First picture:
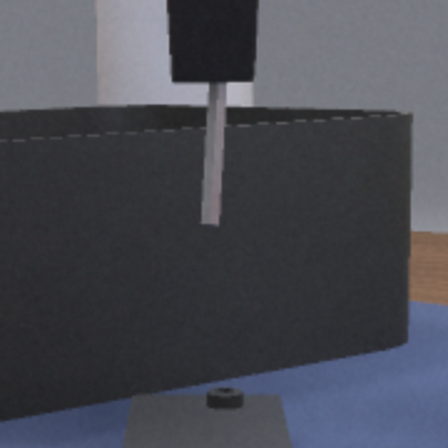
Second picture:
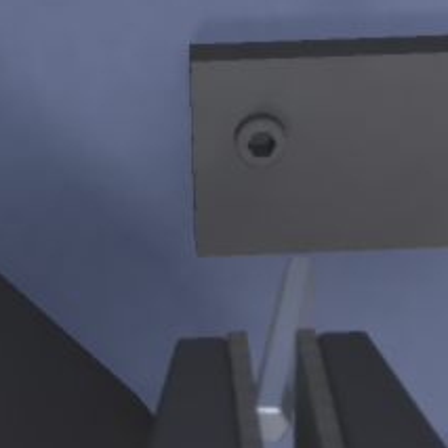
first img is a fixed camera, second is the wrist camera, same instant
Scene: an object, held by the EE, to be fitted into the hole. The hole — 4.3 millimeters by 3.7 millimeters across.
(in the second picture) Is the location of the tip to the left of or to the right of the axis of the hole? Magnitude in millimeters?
1.0 mm right
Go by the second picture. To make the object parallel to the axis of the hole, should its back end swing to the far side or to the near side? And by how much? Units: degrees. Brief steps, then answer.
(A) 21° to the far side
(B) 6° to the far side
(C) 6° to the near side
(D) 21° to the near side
Tip at (300, 270)
30 mm back along its center line: (273, 400)
If it were straight, that would be at (338, 418)
The difference has a component of 28.4 px to the near side
At about 8.77 px/mm, that's 28.4 / 8.77 = 3.2 mm
Its back end leans asin(3.2 / 30) = 6° that way, so its tip points to the far side
Answer: B
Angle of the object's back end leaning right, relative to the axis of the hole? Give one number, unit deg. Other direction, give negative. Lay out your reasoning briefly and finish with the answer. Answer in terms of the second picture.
Tip at (300, 270)
30 mm back along its center line: (273, 400)
If it were straight, that would be at (338, 418)
The difference has a component of 58.5 px left
At about 10.79 px/mm, that's 58.5 / 10.79 = 5.4 mm
Its back end leans asin(5.4 / 30) = 10° that way, so its tip points right
Answer: -10
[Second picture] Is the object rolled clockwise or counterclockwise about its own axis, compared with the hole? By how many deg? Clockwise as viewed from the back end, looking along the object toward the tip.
0°
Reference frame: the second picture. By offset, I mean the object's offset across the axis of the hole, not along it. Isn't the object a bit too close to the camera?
No
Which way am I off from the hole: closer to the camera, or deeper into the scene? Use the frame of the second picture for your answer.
Deeper into the scene.
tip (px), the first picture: (209, 226)
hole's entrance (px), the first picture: (224, 390)
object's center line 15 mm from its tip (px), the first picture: (214, 149)
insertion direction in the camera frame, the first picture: [0.03, 0.98, 0.19]
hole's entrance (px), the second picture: (261, 144)
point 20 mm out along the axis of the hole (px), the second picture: (275, 202)
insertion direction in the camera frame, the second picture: [-0.04, -0.50, 0.86]
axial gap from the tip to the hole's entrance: 33.1 mm
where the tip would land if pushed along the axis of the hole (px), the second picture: (273, 162)
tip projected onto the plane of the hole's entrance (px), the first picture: (210, 392)
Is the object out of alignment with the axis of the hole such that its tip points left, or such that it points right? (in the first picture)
left
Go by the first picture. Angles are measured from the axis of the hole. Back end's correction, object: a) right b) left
b
